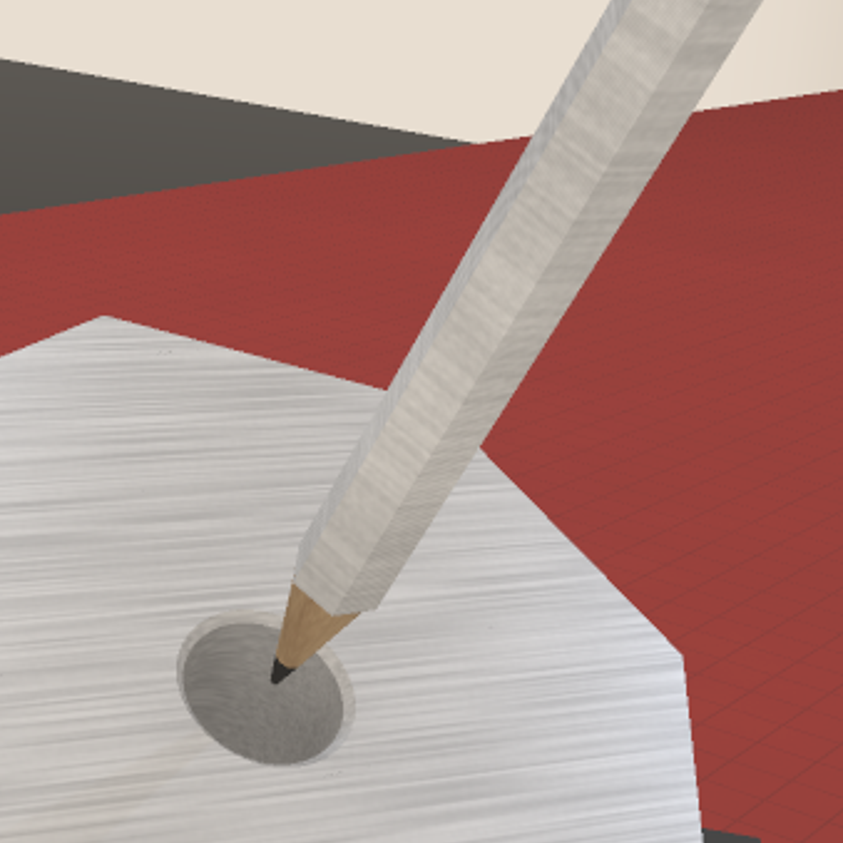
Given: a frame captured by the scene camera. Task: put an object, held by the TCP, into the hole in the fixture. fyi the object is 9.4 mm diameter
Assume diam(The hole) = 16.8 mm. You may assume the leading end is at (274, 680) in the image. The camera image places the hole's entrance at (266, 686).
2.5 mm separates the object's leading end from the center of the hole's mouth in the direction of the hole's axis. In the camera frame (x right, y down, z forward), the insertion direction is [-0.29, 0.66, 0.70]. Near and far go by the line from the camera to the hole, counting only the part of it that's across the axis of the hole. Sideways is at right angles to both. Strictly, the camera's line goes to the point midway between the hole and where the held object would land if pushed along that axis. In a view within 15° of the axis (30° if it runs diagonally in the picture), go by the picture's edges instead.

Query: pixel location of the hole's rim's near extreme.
(234, 744)
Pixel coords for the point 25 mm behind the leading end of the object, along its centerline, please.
(366, 529)
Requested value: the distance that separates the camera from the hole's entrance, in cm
22.6 cm
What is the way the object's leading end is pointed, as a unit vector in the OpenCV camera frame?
[-0.30, 0.64, 0.71]
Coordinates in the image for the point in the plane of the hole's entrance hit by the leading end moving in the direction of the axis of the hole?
(266, 694)
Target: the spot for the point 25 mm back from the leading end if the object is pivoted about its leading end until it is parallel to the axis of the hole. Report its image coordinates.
(363, 523)
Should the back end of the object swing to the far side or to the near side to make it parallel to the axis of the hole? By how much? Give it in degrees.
1° to the far side
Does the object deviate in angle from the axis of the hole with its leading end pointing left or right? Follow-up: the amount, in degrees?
1° left
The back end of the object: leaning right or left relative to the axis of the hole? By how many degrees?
1° right
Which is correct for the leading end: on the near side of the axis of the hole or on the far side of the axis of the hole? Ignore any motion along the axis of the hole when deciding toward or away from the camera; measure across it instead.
Near side
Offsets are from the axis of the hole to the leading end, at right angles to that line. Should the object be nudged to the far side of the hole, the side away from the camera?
Yes
